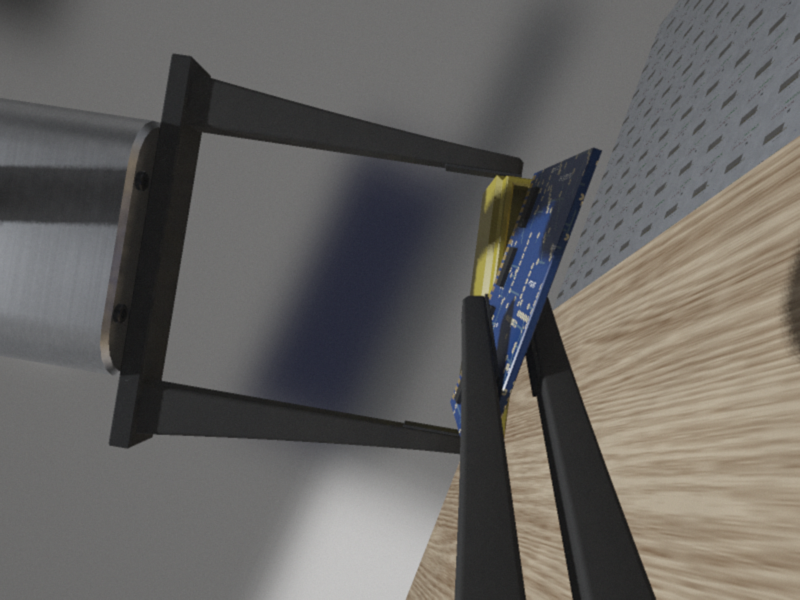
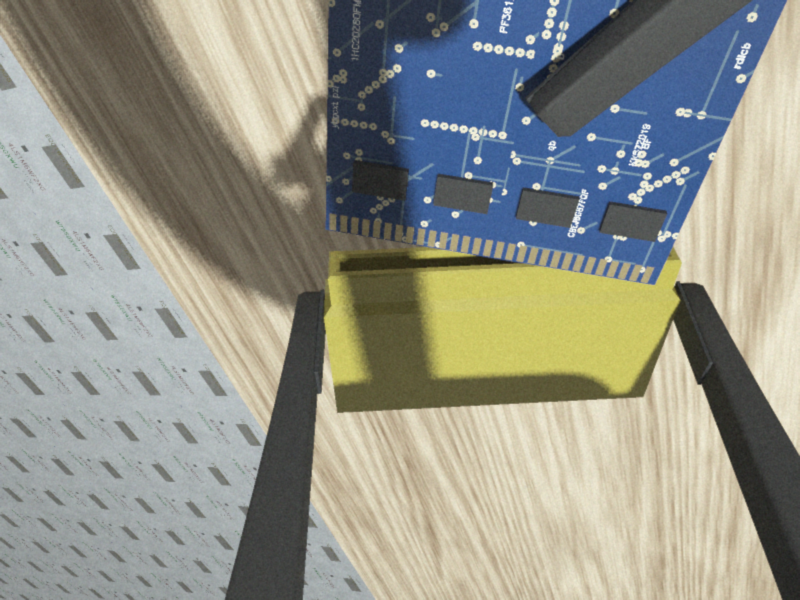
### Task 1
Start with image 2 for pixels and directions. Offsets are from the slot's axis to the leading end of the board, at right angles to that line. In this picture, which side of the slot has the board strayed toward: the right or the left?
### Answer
It has strayed toward the left.
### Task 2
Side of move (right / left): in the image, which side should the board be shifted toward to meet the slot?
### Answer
Right
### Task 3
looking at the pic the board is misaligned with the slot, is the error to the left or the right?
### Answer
to the left
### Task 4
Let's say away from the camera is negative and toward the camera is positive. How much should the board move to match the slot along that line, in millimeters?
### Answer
-5 mm
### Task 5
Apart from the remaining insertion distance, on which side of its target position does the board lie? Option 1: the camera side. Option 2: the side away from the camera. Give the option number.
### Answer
1
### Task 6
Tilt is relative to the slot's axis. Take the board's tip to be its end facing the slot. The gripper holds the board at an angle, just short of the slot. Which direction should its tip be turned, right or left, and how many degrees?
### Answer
Right, 5.6 degrees
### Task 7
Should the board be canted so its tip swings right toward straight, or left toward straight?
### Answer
Right
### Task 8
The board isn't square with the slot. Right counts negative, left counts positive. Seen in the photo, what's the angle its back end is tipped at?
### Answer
-5.6°
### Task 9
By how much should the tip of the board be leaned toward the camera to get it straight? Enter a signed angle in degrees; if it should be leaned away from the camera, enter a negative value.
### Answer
-1.9°
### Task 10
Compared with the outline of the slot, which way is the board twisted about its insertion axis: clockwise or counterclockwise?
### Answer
It's twisted clockwise.
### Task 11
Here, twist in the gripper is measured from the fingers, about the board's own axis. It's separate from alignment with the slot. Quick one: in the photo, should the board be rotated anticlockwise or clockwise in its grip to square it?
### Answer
It should be rotated anticlockwise in its grip.
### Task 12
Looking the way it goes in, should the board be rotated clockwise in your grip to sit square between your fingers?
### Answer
No
